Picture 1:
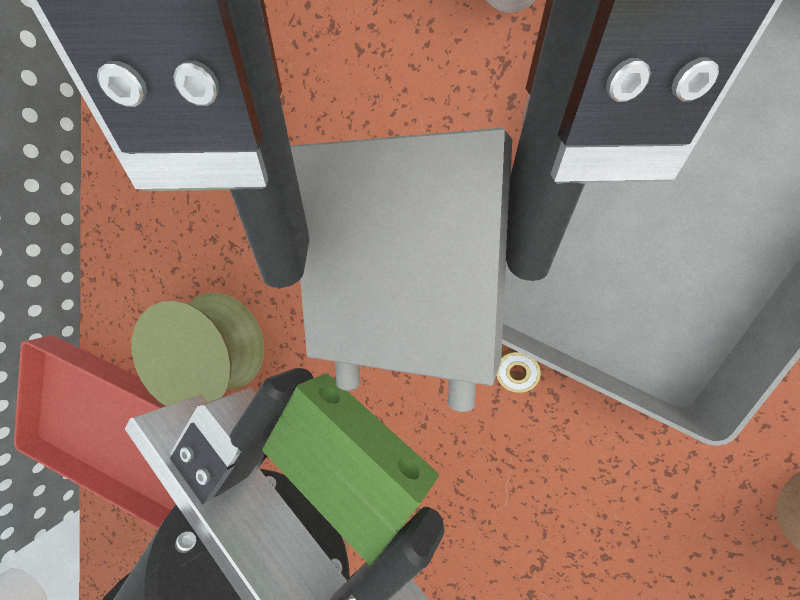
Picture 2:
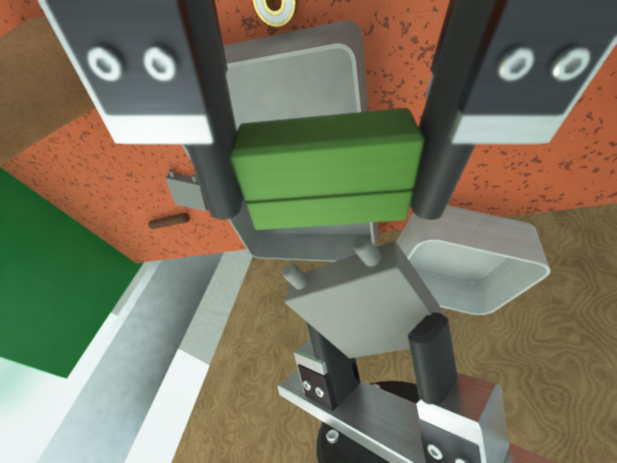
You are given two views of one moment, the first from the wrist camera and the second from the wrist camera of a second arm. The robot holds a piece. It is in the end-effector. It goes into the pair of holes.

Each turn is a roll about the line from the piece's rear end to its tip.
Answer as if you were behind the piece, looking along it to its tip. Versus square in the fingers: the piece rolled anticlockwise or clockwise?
Clockwise
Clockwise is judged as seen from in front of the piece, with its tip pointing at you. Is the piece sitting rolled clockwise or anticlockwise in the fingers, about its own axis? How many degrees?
Anticlockwise, 24 degrees
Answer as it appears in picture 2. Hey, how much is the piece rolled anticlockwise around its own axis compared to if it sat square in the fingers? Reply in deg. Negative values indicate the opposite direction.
24
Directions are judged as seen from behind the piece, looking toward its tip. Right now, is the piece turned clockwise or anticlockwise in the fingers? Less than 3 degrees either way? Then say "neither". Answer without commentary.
Clockwise
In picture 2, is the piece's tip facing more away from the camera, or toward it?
Toward
